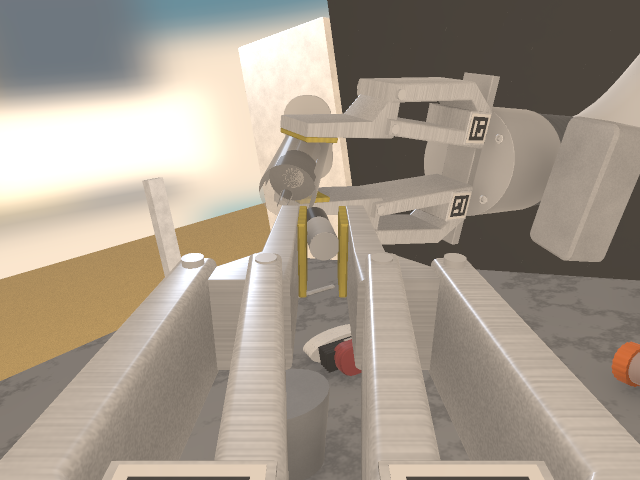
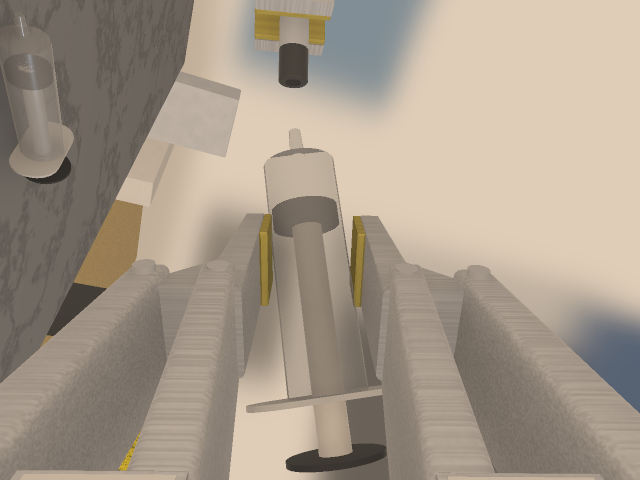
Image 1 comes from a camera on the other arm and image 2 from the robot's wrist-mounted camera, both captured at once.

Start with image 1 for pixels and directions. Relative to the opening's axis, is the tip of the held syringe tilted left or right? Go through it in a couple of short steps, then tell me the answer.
Tip at (282, 205)
50 mm back along its center line: (300, 159)
If it were straight, that would be at (274, 171)
The difference has a component of 27.9 px right
At about 2.18 px/mm, that's 27.9 / 2.18 = 12.8 mm
Its rear end leans asin(12.8 / 50) = 15° that way, so its tip points left
So: left

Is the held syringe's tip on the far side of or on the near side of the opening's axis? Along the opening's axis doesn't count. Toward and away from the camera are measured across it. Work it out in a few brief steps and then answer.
Image 1: tip at (282, 205), opening at (314, 219)
Image 2: tip at (294, 131), opening at (293, 82)
Let g be the gap along the axis, d the offset away from image 1's camera, and s the offset to the right in image 1
s ≈ -9.2 mm
In image 1 it looks 8.8 mm out along the axis: 0.36 g - 0.93 d - 0.08 s = 8.8
In image 2 it looks 14.9 mm out along the axis: 0.92 g - 0.13 d - 0.37 s = 14.9
Solving: g = 11.9 mm, d = -4.1 mm
So: near side

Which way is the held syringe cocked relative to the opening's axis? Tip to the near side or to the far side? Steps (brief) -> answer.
Tip at (282, 205)
50 mm back along its center line: (300, 159)
If it were straight, that would be at (274, 171)
The difference has a component of 5.1 px to the near side
At about 2.15 px/mm, that's 5.1 / 2.15 = 2.4 mm
Its rear end leans asin(2.4 / 50) = 3° that way, so its tip points to the far side
So: far side
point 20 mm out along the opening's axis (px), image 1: (307, 201)
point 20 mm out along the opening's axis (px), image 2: (291, 147)
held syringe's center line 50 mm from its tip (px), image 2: (313, 281)
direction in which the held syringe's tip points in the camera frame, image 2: [-0.13, -0.95, 0.28]
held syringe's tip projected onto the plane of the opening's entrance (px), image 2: (295, 95)
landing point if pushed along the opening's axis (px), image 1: (284, 216)
